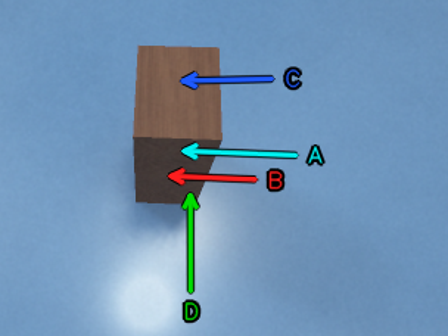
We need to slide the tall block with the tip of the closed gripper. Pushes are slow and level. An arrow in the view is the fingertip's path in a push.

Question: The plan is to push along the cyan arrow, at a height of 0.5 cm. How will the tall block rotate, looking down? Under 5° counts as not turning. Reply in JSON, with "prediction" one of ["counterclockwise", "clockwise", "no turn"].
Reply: {"prediction": "counterclockwise"}
